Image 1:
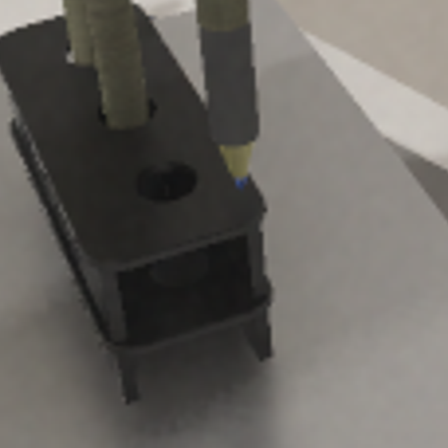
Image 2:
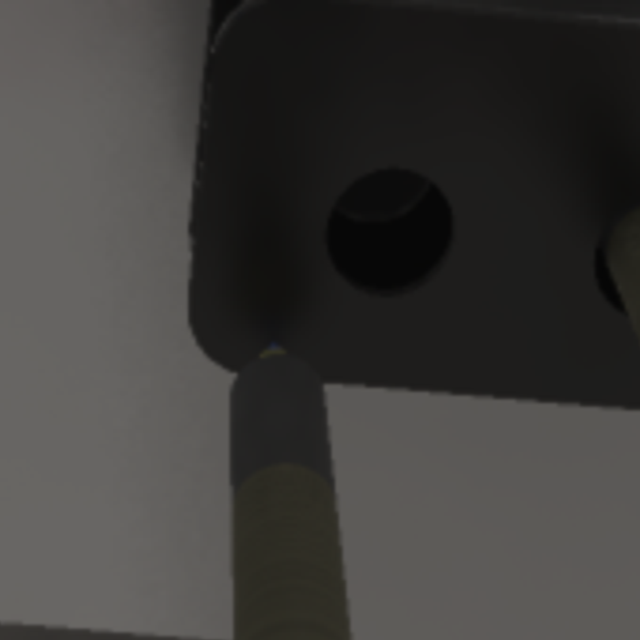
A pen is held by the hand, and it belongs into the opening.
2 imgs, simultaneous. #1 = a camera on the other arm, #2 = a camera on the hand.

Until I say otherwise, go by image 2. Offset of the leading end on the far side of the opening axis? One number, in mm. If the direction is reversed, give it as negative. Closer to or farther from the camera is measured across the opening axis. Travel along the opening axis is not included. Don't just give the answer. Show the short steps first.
Image 2: leading end at (273,348), opening at (390,233)
Image 1: leading end at (240,188), opening at (166,181)
Let g be the gap along the axis, d the offset away from image 2's camera, and s the offset to the right in image 2
s ≈ -12.6 mm
In image 2 it looks 7.9 mm out along the axis: 0.32 g + 0.95 d + 0.08 s = 7.9
In image 1 it looks -3.2 mm out along the axis: 0.78 g + 0.29 d + 0.55 s = -3.2
Solving: g = 1.5 mm, d = 8.9 mm
So: 8.9

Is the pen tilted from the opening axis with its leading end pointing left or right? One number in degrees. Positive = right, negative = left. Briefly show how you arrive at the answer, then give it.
Leading end at (273,348)
50 mm back along its center line: (288,571)
If it were straight, that would be at (288,571)
The difference has a component of 0.0 px right
At about 12.26 px/mm, that's 0.0 / 12.26 = 0.0 mm
Its rear end leans asin(0.0 / 50) = 0° that way
So: 0
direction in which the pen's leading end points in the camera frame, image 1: [0.09, 0.59, 0.80]
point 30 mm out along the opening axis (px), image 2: (412,346)
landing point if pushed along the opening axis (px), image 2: (273,343)
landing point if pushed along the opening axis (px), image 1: (241,194)

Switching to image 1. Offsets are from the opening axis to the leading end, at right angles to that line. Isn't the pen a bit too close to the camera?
Yes

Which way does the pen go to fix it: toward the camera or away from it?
Away from the camera, 6.5 mm.
